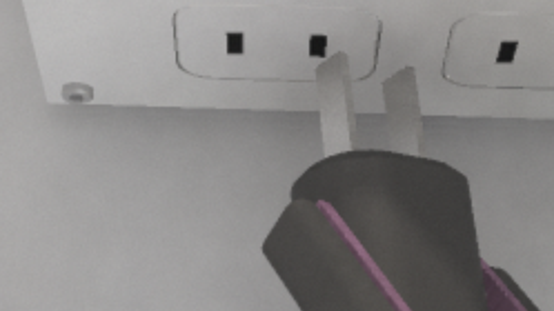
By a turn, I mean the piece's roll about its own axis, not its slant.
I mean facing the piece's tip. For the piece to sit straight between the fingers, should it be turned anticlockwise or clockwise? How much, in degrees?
Anticlockwise, 6.6°

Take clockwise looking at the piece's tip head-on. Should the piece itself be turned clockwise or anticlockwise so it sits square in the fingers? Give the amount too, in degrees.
Anticlockwise, 6.6°
